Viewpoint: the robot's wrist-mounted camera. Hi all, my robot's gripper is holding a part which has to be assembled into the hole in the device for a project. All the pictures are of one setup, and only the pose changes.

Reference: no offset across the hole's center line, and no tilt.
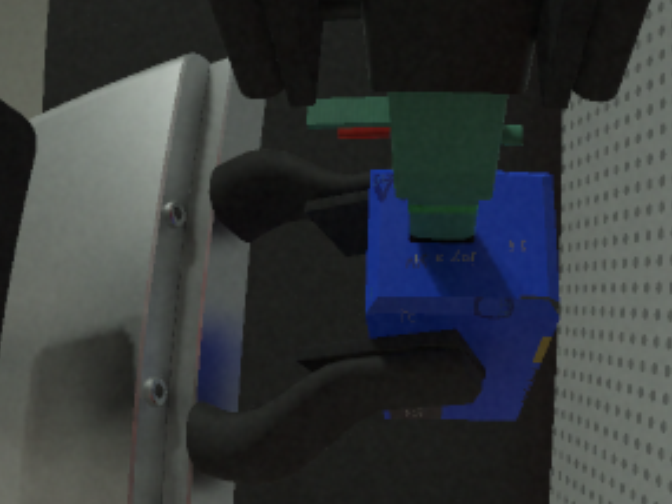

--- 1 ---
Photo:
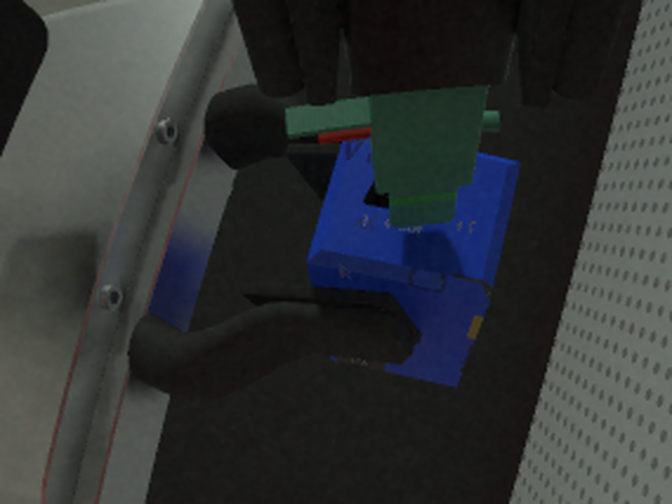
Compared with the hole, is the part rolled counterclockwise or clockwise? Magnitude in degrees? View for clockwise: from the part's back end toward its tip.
20 degrees counterclockwise
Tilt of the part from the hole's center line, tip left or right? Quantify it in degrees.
1 degree right
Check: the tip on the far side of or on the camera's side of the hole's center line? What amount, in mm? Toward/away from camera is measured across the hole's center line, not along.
4.1 mm to the camera's side
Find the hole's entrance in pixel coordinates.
[397, 195]

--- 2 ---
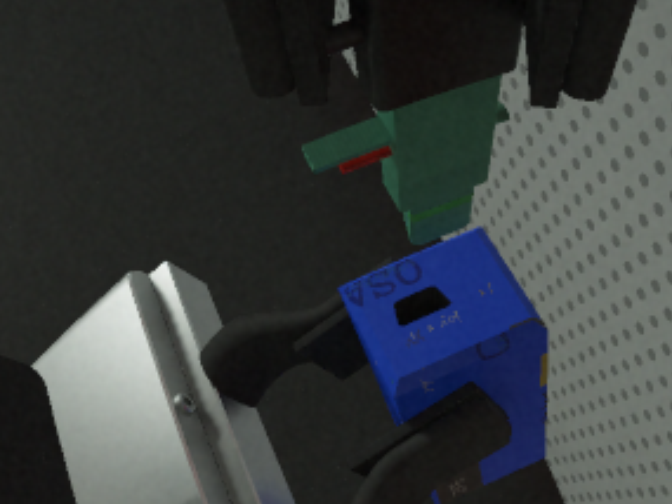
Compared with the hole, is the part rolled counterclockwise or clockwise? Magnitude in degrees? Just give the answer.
0 degrees
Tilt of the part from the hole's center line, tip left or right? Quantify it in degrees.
6 degrees left
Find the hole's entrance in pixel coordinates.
[419, 304]

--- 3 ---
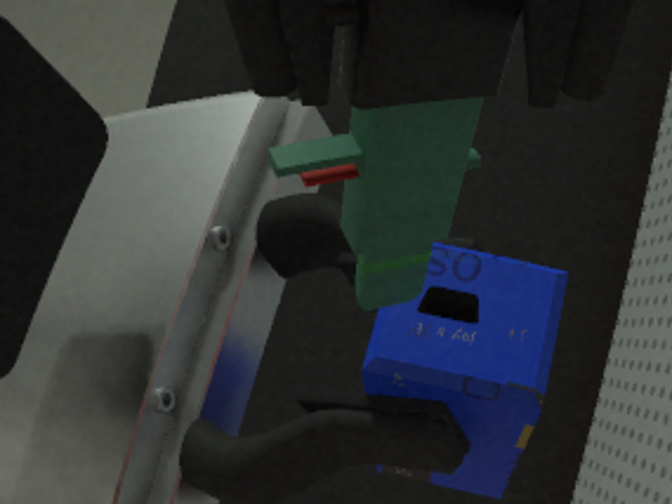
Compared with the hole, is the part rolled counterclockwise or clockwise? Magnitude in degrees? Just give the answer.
34 degrees counterclockwise
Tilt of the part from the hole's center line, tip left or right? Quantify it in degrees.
7 degrees left
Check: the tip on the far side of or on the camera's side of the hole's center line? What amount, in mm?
4.9 mm to the camera's side
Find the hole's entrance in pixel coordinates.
[450, 304]

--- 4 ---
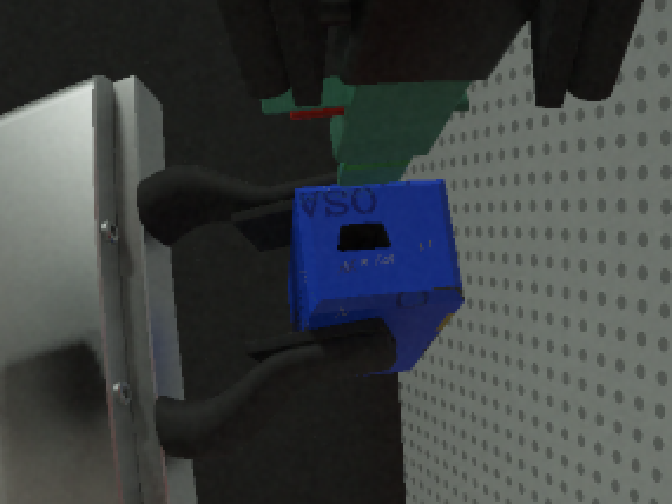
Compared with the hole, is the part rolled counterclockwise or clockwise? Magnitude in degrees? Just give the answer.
2 degrees counterclockwise
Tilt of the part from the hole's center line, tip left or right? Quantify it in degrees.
3 degrees left
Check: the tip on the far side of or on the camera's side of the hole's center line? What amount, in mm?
0.8 mm to the camera's side
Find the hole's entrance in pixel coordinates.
[363, 236]

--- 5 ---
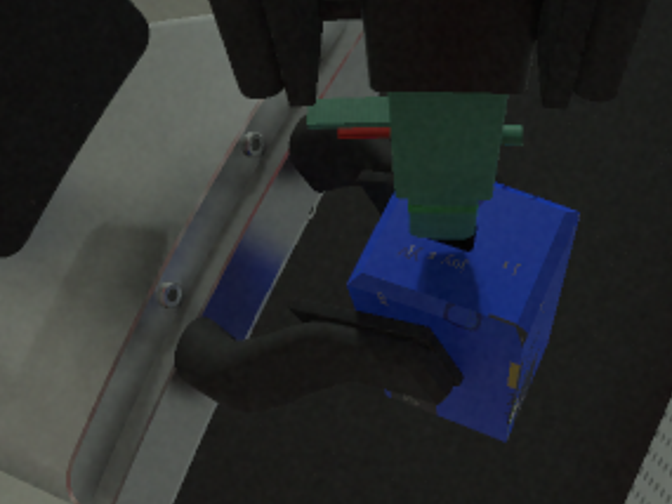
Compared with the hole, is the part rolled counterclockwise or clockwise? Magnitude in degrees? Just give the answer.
22 degrees counterclockwise
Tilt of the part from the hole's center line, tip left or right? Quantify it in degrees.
3 degrees left
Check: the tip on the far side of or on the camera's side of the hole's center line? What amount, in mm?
1.2 mm to the camera's side
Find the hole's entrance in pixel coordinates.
[447, 229]

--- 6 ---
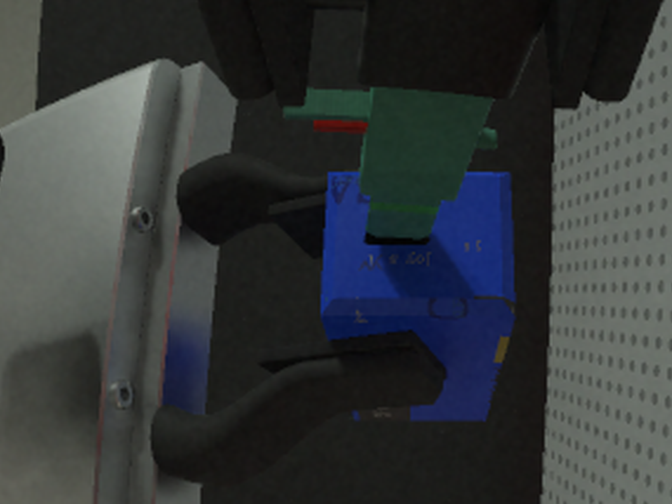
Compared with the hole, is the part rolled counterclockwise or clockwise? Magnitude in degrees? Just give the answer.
0 degrees
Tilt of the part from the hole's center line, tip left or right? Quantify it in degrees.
8 degrees left
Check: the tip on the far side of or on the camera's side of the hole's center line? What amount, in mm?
0.0 mm
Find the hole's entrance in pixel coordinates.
[397, 229]

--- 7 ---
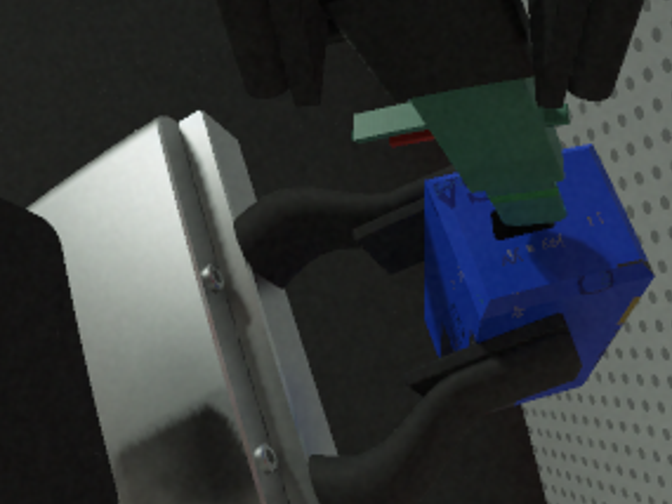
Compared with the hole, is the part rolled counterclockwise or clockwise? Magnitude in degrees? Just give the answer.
19 degrees clockwise
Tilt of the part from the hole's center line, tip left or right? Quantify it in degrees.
19 degrees right
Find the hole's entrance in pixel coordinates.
[520, 219]
